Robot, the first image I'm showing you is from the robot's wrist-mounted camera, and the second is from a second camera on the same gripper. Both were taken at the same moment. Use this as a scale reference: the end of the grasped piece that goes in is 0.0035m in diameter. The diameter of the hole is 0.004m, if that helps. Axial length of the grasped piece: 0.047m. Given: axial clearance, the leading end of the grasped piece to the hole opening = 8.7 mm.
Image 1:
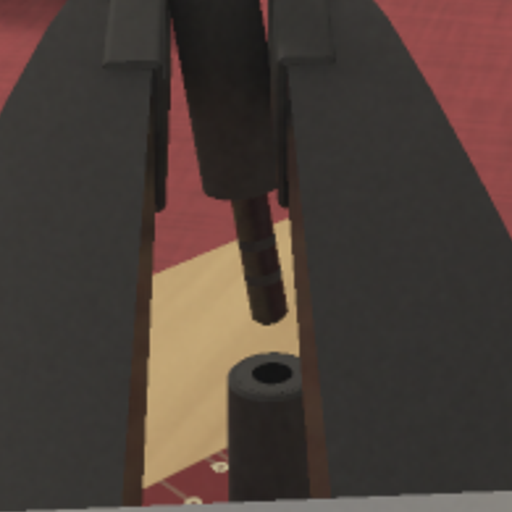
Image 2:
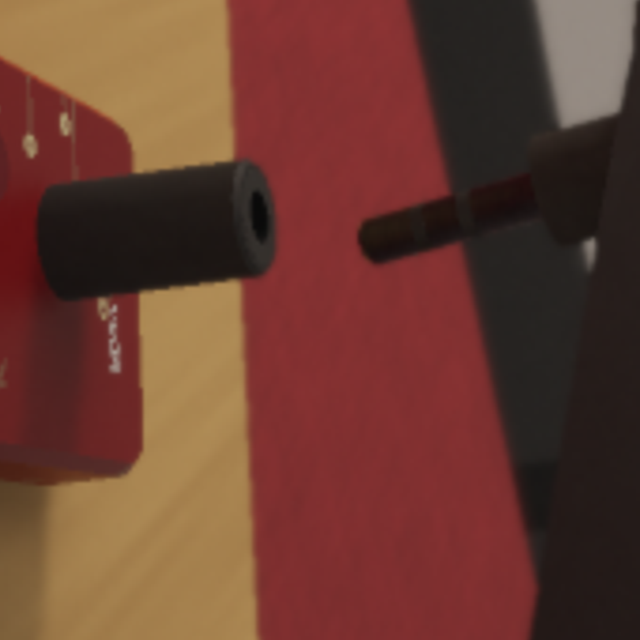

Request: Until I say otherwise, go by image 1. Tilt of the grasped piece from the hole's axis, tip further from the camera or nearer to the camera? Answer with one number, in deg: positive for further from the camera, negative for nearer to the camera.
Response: -2
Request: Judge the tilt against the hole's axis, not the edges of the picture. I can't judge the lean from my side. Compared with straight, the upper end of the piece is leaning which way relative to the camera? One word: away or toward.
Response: away
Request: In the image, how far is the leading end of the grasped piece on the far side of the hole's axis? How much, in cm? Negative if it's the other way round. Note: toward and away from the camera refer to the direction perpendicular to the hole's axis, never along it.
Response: -0.51
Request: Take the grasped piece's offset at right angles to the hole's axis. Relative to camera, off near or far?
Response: Near
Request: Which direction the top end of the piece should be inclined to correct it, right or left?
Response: It should be inclined to the right.
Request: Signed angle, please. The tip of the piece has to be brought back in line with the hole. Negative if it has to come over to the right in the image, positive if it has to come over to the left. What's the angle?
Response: 9°
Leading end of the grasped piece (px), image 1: [270, 318]
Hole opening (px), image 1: [272, 373]
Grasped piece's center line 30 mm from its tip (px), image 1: [217, 17]
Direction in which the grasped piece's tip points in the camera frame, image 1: [0.15, 0.96, 0.22]
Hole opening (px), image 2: [259, 217]
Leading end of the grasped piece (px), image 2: [364, 244]
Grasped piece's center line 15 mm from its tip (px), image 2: [562, 188]
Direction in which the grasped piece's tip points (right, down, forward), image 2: [-0.95, 0.27, 0.12]
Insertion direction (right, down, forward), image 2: [-0.99, 0.13, 0.07]
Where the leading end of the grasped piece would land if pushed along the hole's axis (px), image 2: [245, 259]
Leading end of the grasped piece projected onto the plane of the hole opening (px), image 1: [271, 402]
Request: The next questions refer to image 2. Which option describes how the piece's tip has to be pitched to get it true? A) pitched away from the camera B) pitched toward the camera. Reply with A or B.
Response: B
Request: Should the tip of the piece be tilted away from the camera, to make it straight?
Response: No
